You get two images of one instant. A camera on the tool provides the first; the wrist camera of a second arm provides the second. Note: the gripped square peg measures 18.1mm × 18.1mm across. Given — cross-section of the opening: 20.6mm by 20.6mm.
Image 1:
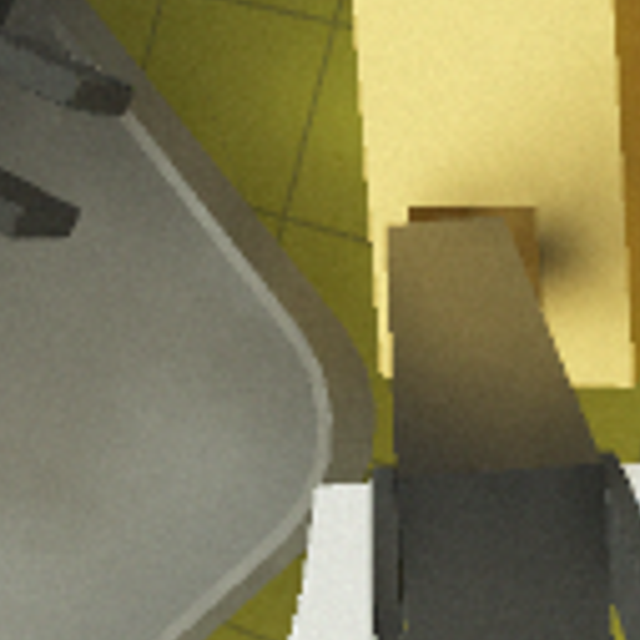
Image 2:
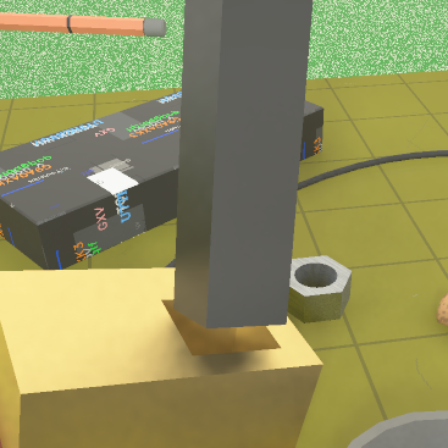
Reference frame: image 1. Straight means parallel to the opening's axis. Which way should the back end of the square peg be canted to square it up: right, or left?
It should be canted left.
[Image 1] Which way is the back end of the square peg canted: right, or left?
It's canted right.
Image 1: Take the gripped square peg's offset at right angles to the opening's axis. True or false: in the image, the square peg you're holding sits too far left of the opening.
True
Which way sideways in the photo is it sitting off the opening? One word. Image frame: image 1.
left
